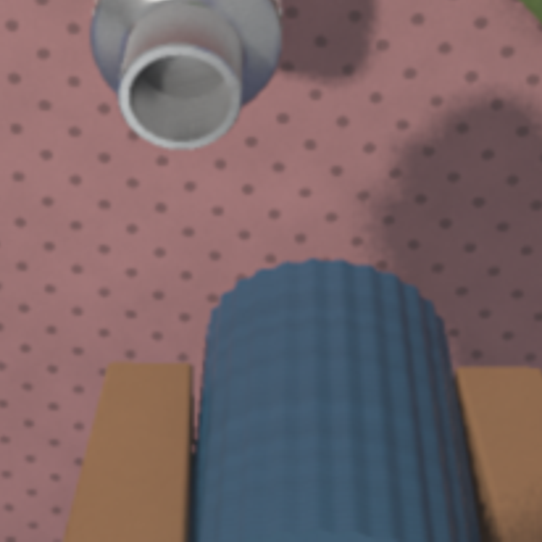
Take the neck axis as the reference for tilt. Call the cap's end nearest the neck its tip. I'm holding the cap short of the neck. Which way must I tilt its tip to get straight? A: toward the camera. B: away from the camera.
B

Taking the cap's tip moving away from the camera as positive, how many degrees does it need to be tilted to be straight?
7°

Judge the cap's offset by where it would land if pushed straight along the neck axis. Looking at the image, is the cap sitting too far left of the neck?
No

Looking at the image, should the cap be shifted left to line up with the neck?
Yes

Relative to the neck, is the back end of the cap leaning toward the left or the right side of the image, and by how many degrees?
Toward the left side, 3 degrees
